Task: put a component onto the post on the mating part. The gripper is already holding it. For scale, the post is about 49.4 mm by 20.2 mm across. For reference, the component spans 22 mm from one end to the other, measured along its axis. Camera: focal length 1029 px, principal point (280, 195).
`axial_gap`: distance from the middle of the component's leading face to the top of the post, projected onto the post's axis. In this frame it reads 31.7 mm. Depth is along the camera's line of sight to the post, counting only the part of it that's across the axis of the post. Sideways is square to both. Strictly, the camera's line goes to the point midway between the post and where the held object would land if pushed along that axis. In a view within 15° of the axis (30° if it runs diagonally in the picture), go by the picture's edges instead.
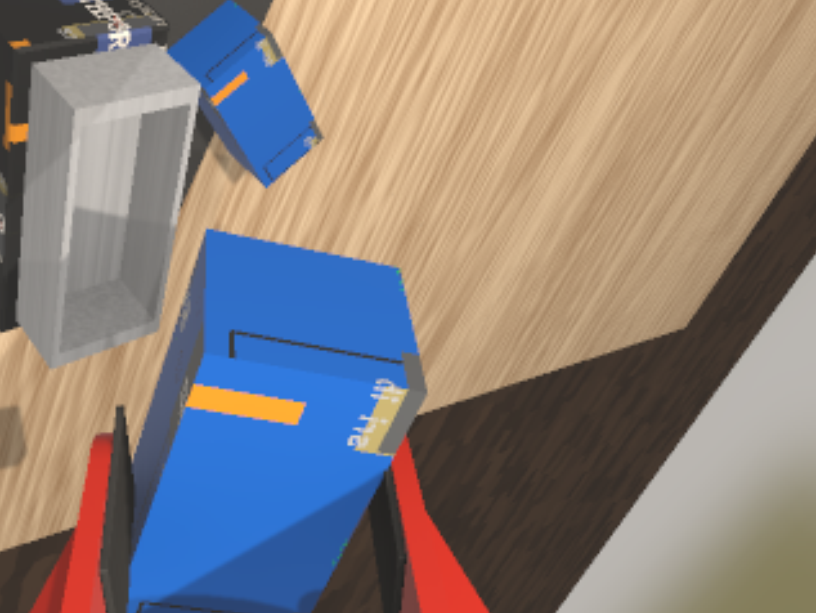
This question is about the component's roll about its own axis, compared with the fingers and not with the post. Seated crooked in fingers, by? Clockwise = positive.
+17°

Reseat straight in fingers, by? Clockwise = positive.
-17°

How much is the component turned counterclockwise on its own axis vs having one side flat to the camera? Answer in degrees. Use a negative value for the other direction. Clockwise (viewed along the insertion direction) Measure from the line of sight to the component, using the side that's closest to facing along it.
-17

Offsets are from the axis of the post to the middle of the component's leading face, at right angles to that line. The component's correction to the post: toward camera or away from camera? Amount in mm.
Toward camera, 6 mm.

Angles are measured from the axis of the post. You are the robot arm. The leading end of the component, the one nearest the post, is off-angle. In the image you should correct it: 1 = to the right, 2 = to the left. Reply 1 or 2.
2

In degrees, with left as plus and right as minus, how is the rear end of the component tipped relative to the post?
+27°

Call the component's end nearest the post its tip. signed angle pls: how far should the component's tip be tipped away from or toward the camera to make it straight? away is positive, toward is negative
-22°

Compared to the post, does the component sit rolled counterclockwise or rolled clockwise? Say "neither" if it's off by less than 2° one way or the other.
clockwise

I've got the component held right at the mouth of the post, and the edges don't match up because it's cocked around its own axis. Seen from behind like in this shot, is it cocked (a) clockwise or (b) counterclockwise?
a

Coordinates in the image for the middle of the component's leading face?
(246, 395)

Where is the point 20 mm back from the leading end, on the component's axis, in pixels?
(250, 516)

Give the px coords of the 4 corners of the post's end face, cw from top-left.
(74, 109), (201, 84), (158, 331), (50, 369)

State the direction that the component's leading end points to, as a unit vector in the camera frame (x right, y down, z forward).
[-0.05, -0.58, 0.81]

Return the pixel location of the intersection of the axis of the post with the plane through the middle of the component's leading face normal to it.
(240, 372)

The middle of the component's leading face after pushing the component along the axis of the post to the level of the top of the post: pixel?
(130, 259)
